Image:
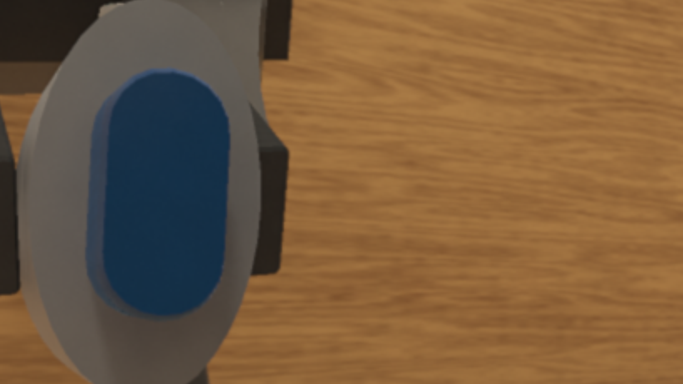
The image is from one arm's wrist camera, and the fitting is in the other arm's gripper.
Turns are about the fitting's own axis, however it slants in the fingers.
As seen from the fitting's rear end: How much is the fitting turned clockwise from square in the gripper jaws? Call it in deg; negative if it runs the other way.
-7
